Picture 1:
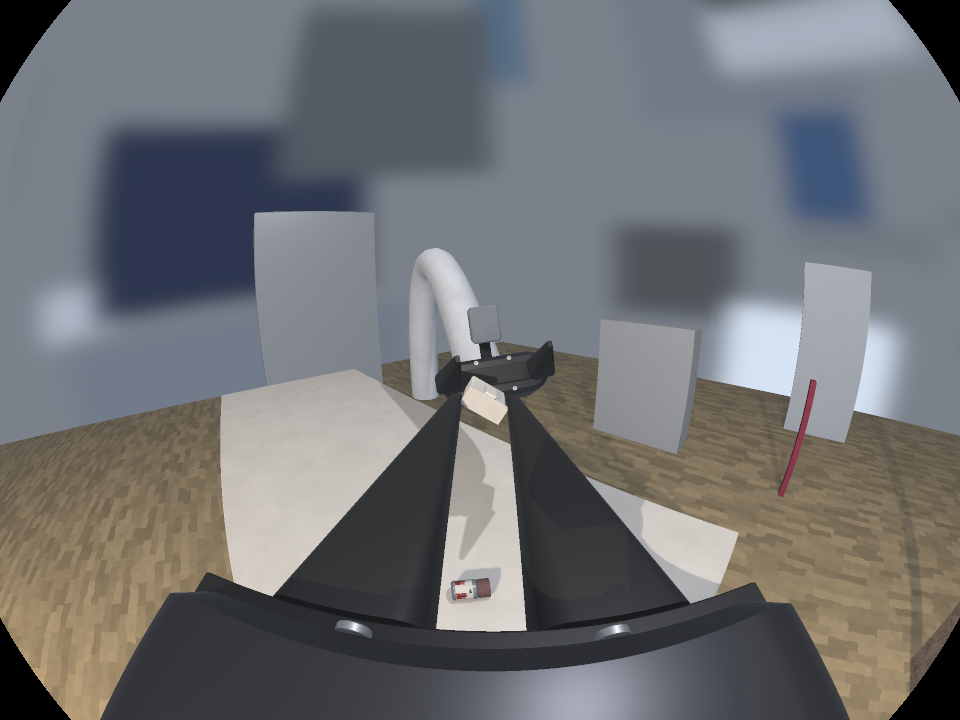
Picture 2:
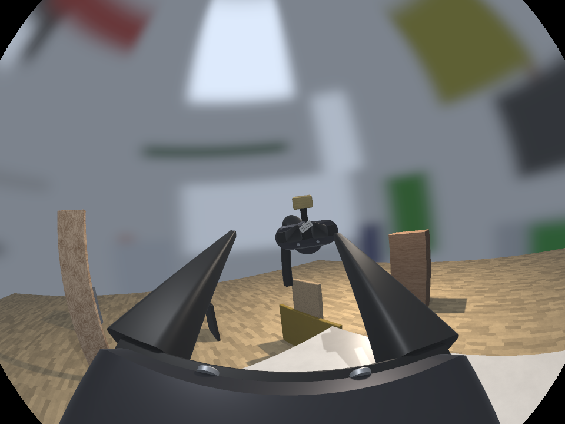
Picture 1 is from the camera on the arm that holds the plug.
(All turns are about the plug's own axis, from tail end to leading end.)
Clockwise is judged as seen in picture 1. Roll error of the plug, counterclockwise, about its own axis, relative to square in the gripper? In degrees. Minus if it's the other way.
-29
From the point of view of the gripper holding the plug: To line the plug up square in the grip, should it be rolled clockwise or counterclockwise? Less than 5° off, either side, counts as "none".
counterclockwise
